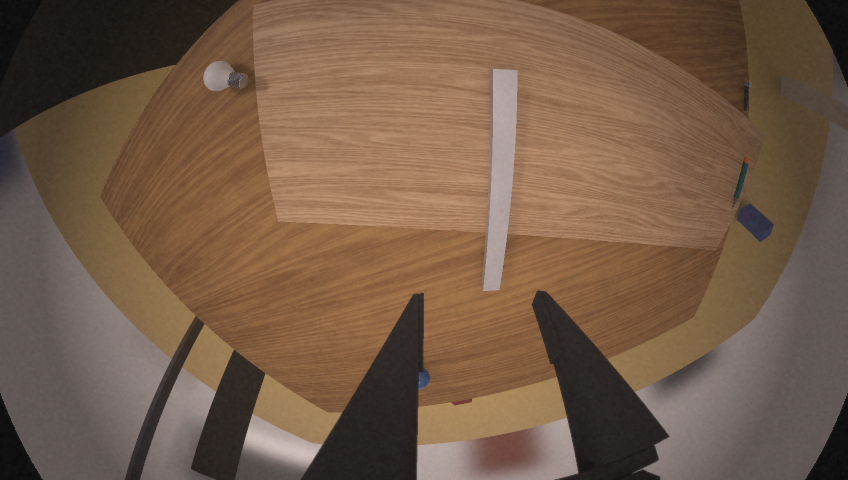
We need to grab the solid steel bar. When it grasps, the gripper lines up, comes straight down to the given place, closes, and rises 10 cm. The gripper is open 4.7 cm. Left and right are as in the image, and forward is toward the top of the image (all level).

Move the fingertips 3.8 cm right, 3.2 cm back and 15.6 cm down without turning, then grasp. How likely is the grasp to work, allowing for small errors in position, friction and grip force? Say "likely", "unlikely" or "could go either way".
likely
